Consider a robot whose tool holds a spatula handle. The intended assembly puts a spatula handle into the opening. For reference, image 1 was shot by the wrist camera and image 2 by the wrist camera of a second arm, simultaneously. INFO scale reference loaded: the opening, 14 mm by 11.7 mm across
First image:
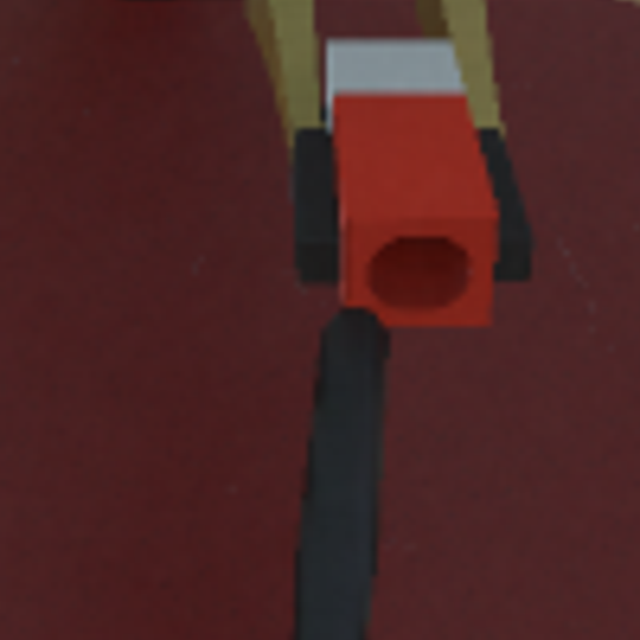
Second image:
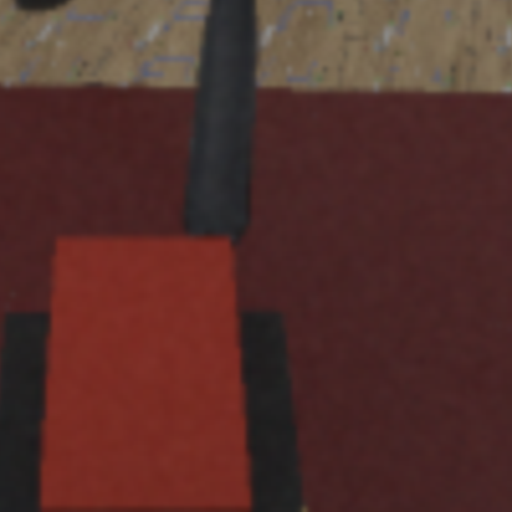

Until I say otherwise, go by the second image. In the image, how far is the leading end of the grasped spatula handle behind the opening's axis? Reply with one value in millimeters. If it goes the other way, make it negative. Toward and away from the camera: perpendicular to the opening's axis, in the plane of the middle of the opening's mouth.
1.9
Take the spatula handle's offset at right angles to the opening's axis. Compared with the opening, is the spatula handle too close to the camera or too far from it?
Too far
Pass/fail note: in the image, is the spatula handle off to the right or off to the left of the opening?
Off to the right
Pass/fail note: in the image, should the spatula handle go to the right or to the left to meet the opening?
To the left
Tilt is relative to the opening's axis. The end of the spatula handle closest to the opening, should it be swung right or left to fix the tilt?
It should be swung right.
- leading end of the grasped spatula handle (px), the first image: (356, 319)
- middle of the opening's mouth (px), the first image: (419, 273)
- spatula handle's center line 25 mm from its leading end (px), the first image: (346, 444)
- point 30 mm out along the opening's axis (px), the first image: (443, 414)
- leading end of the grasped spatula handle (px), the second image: (213, 245)
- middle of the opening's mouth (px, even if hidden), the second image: (143, 286)
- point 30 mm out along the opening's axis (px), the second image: (142, 123)
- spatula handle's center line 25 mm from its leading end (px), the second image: (224, 117)
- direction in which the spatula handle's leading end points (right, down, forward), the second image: [-0.09, 0.63, -0.77]
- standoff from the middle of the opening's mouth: 8.2 mm
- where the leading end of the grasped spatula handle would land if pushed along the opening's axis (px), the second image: (217, 294)
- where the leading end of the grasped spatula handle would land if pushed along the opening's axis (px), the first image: (352, 284)
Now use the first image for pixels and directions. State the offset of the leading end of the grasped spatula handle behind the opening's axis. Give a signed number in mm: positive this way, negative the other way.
0.3
